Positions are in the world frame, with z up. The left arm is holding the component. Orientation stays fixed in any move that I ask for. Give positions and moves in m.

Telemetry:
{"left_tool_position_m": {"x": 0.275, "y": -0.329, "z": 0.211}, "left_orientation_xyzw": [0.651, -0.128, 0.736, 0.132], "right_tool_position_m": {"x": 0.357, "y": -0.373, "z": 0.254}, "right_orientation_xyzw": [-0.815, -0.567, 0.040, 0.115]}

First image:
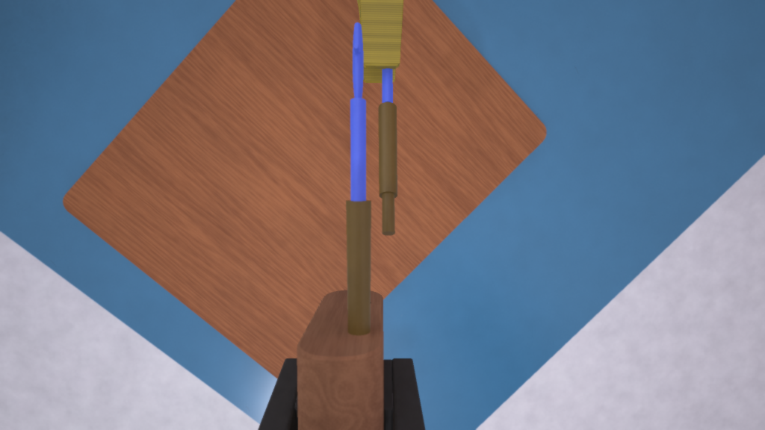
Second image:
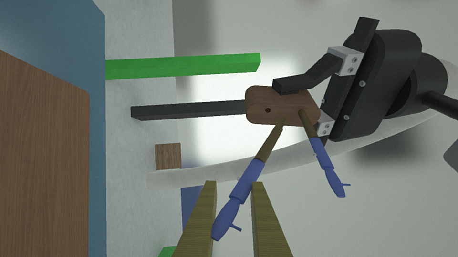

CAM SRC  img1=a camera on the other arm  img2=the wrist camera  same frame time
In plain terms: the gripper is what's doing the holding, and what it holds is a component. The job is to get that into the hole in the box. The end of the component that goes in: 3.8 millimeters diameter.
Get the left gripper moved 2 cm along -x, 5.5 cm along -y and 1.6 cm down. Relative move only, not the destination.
{"x": -0.020, "y": -0.055, "z": -0.016}
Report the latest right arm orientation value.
[-0.815, -0.567, 0.040, 0.115]
